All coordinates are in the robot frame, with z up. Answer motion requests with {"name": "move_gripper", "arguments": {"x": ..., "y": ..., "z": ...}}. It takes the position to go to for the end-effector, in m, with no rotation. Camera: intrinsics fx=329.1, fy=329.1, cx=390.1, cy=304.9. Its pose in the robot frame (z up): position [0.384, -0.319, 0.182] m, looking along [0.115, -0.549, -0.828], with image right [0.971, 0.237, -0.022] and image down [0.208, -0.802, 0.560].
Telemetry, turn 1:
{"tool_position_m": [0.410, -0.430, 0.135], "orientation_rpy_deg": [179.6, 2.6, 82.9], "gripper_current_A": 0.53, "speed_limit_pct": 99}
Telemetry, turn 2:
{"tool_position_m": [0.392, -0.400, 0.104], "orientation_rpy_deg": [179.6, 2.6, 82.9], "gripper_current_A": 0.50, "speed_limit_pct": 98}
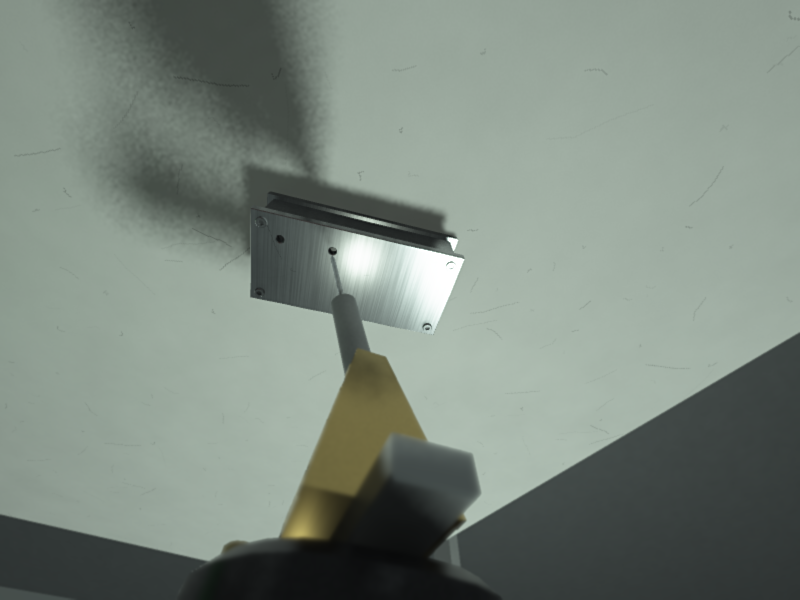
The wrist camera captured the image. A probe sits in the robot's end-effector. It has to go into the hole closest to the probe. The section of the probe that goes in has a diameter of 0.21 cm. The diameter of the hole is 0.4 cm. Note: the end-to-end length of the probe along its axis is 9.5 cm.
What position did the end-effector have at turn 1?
[0.410, -0.430, 0.135]
